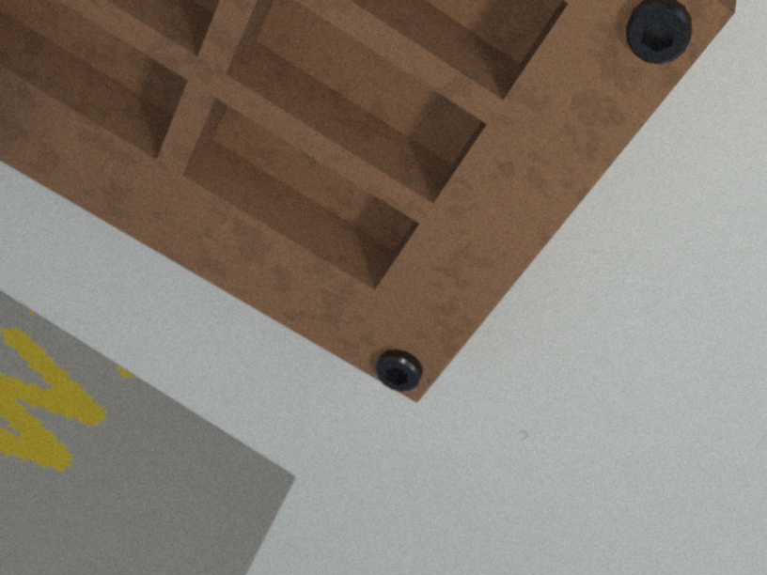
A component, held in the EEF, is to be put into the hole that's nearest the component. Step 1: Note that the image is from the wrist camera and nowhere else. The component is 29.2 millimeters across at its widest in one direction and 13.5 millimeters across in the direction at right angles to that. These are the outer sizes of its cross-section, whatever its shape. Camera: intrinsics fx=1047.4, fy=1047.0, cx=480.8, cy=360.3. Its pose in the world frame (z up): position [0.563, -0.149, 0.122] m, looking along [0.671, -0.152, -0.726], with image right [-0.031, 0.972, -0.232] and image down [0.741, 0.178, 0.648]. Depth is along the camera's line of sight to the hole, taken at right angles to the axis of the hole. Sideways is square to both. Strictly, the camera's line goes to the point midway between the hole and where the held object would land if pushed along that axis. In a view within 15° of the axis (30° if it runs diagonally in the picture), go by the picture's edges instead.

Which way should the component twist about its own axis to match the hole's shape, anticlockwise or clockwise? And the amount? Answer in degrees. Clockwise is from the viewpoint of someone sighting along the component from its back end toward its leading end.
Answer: anticlockwise, 4 deg
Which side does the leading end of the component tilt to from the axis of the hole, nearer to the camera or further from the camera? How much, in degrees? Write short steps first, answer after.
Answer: If it were straight, the component would be seen about 55° from end-on
It's seen about 55° from end-on
Its back end leans 55 - 55 = 0°
=> 0 deg
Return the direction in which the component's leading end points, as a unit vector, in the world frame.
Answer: [0.02, 0.01, -1.00]
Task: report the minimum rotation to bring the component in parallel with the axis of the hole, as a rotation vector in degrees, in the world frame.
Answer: [0, 1, 0]
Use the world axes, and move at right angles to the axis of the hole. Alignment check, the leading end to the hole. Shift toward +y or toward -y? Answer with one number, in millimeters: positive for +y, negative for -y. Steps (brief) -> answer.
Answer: Move to the right ≈ 1.7 mm, along [0.55, 0.84, 0.00]
Move further from the camera ≈ -0.2 mm, along [0.84, -0.55, 0.00]
y: 1.7 × 0.84 + -0.2 × -0.55 = 1.5 mm
=> 1.5
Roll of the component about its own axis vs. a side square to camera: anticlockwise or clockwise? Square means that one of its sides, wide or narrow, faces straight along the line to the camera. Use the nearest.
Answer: anticlockwise
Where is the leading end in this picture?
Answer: [108, 417]
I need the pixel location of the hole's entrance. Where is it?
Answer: [354, 98]
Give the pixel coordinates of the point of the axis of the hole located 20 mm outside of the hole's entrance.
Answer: [294, 186]
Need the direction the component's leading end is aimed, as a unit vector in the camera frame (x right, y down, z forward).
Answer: [0.24, -0.63, 0.74]
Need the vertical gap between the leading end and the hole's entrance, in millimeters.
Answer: 57.1 mm
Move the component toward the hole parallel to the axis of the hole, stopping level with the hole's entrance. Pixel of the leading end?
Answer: [341, 91]
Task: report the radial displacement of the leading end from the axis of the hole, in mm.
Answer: 1.7 mm
